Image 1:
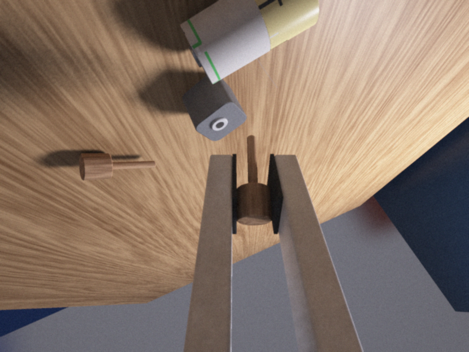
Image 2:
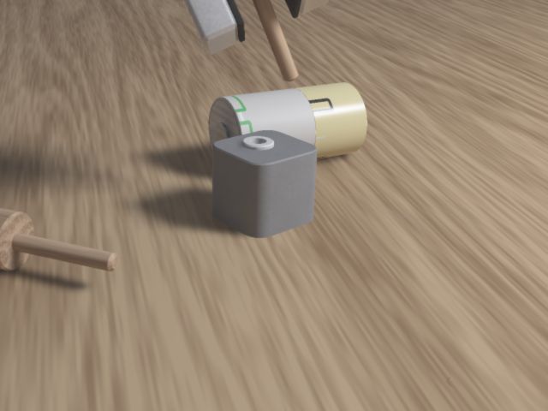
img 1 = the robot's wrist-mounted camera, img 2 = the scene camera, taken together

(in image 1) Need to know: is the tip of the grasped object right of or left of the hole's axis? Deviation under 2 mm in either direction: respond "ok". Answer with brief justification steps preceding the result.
Tip at [251, 136], hole at [219, 125]
Gap along the axis ≈ 16.7 mm
Pushed straight in, it lands at [238, 112]
Its miss has a component of 22.0 px right
Scale that way ≈ 1.88 px/mm
Offset = 22.0 / 1.88 = 11.7 mm
Answer: right

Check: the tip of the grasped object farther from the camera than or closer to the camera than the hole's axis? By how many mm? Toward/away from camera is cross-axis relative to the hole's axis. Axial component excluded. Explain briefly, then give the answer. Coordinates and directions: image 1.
Image 1: tip at [251, 136], hole at [219, 125]
Image 2: tip at [291, 79], hole at [258, 140]
Let g be the gap along the axis, d the offset away from image 1's camera, and s the offset to the right in image 1
s ≈ 11.7 mm
In image 1 it looks 12.1 mm out along the axis: 0.82 g + 0.57 d - 0.03 s = 12.1
In image 2 it looks 18.1 mm out along the axis: 0.95 g - 0.29 d + 0.15 s = 18.1
Solving: g = 16.6 mm, d = -2.0 mm
Answer: closer, 2.0 mm

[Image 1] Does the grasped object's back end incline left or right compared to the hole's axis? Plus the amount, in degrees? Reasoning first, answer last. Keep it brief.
Tip at [251, 136]
30 mm back along its center line: [253, 192]
If it were straight, that would be at [279, 187]
The difference has a component of 25.3 px left
At about 2.21 px/mm, that's 25.3 / 2.21 = 11.4 mm
Its back end leans asin(11.4 / 30) = 22° that way, so its tip points right
Answer: left, 22°
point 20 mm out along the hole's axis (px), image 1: [234, 154]
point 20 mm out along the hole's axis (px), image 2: [259, 73]
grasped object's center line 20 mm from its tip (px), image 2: [267, 15]
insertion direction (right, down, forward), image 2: [-0.03, 0.92, 0.40]
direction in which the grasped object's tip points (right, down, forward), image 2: [0.36, 0.82, 0.45]
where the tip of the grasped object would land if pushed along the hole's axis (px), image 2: [289, 133]
